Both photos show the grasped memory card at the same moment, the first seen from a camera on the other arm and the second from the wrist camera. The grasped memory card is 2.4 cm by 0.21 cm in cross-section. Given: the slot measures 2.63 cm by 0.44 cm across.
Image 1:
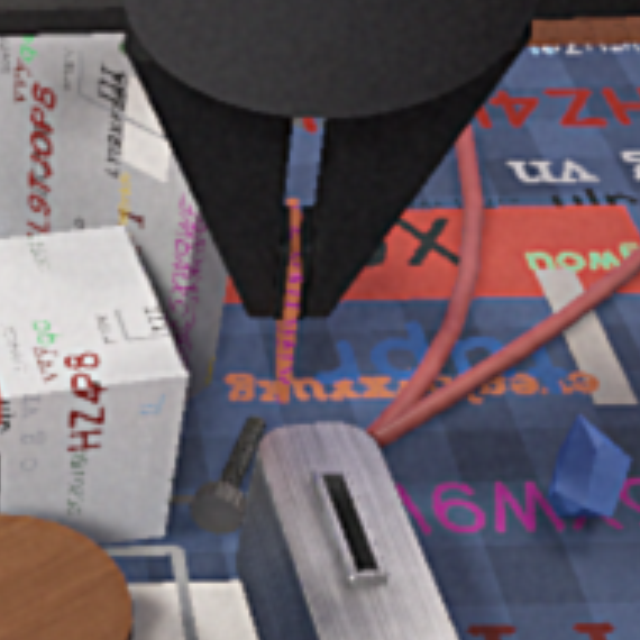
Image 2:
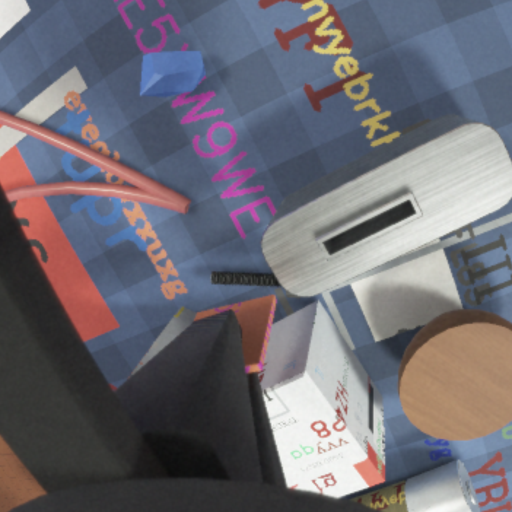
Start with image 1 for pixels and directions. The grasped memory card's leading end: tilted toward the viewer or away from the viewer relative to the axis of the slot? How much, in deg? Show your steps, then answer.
If it were straight, the grasped memory card would be seen about 51° from end-on
It's seen about 49° from end-on
Its back end leans 51 - 49 = 2° toward the viewer, so its leading end points away from the viewer
=> 2° away
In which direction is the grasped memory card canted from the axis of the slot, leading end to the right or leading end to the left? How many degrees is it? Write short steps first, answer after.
Leading end at (281, 363)
30 mm back along its center line: (293, 244)
If it were straight, that would be at (307, 242)
The difference has a component of 12.5 px to the left
At about 5.26 px/mm, that's 12.5 / 5.26 = 2.4 mm
Its back end leans asin(2.4 / 30) = 5° that way, so its leading end points to the right
=> 5° right
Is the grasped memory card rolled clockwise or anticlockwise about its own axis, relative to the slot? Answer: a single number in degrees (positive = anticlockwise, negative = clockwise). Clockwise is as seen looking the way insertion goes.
-13
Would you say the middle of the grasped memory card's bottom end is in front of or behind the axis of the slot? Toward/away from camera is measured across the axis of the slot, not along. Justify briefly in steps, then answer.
Image 1: leading end at (281, 363), slot at (349, 520)
Image 2: leading end at (236, 306), slot at (369, 227)
Let g be the gap along the axis, d the offset away from image 1's camera, and s the offset to the right in image 1
s ≈ -20.0 mm
In image 1 it looks 28.2 mm out along the axis: 0.72 g + 0.69 d + 0.03 s = 28.2
In image 2 it looks -39.8 mm across the axis (right is positive): -1.0 d + 0.04 s = -39.8
Solving: g = 2.6 mm, d = 39.0 mm
=> behind
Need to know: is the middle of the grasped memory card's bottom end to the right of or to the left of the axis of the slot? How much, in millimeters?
20.0 mm left
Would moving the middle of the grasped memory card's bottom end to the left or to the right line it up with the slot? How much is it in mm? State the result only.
20.0 mm right
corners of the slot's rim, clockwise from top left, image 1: (320, 474), (342, 472), (380, 570), (356, 572)
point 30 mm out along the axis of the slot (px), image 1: (383, 401)
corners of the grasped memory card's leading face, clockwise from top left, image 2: (197, 312), (274, 294), (276, 300), (200, 318)
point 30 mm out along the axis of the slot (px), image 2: (373, 270)
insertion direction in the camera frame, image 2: [0.22, -0.42, 0.88]
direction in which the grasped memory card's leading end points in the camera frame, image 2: [0.17, -0.48, 0.86]
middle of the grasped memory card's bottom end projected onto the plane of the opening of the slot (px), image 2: (238, 302)
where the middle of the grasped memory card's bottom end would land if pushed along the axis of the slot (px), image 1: (279, 373)
